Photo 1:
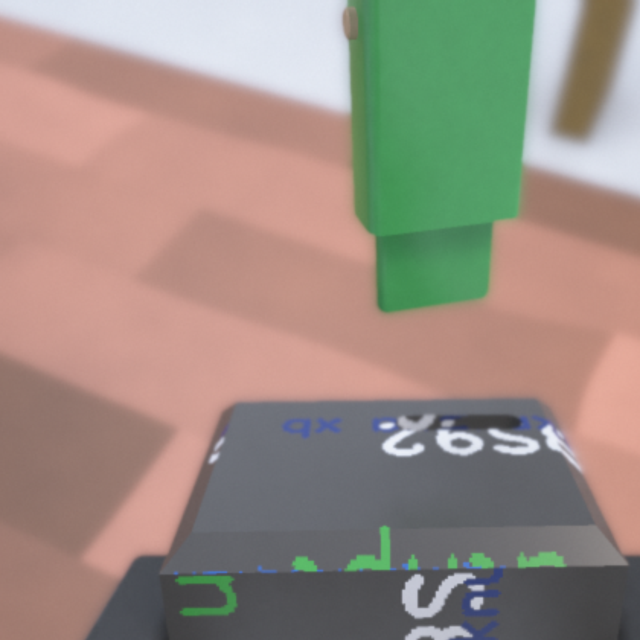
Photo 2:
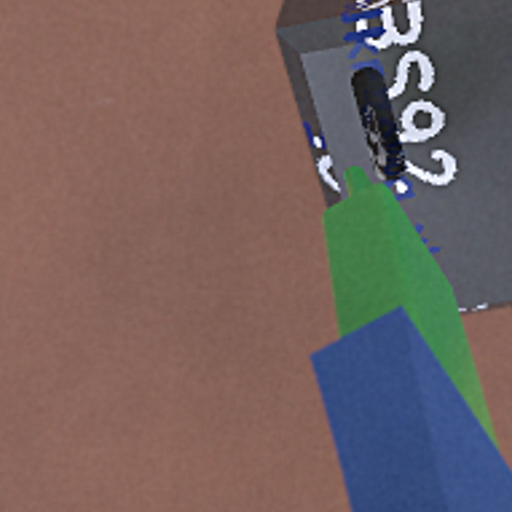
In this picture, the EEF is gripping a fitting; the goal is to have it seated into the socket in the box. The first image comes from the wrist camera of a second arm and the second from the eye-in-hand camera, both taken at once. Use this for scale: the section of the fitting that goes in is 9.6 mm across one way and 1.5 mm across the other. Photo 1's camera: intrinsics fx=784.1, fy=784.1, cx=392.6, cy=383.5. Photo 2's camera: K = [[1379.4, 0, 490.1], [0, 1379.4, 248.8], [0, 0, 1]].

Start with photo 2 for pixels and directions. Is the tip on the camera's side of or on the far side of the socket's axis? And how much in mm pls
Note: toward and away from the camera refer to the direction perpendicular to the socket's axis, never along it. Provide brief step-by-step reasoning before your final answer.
Photo 2: tip at (378, 210), socket at (379, 125)
Photo 1: tip at (433, 302), socket at (459, 422)
Let g be the gap along the axis, d the offset away from photo 2's camera, and s the offset to the right in photo 2
s ≈ 0.7 mm
In photo 2 it looks 6.7 mm out along the axis: 0.43 g + 0.9 d - 0.01 s = 6.7
In photo 1 it looks 9.5 mm out along the axis: 0.89 g + 0.1 d - 0.45 s = 9.5
Solving: g = 10.8 mm, d = 2.3 mm
Answer: 2.3 mm to the far side
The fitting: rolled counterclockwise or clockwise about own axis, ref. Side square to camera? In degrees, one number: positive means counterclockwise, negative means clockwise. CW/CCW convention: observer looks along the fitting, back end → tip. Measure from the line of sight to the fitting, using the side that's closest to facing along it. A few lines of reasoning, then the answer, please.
Across its tip, its midline runs from (370, 215) to (386, 206)
Square to the camera, that would run from (370, 212) to (387, 208)
So it's rolled about 18° counterclockwise
Answer: 18
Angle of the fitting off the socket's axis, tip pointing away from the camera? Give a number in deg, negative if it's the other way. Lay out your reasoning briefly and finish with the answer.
Tip at (378, 210)
30 mm back along its center line: (428, 435)
If it were straight, that would be at (353, 448)
The difference has a component of 16.2 px towards the camera
At about 13.02 px/mm, that's 16.2 / 13.02 = 1.2 mm
Its back end leans asin(1.2 / 30) = 2° that way, so its tip points away from the camera
Answer: 2
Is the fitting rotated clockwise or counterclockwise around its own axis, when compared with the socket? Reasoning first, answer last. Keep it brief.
Across its tip, its midline runs from (370, 215) to (386, 206)
Matched to the socket, that would run from (370, 213) to (387, 208)
So it's rolled about 16° counterclockwise
Answer: counterclockwise
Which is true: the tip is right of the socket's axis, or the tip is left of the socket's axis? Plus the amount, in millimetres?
0.7 mm right
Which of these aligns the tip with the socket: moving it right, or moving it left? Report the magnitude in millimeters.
0.7 mm left
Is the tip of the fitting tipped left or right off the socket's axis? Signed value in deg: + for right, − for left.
-9
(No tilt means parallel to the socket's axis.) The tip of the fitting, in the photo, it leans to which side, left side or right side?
left
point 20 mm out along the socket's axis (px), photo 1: (468, 185)
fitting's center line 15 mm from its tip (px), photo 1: (438, 110)
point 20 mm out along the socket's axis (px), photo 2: (365, 242)
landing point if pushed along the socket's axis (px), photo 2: (385, 150)
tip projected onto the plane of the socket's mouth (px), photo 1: (430, 422)
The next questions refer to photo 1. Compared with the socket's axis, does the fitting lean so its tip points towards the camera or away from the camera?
away
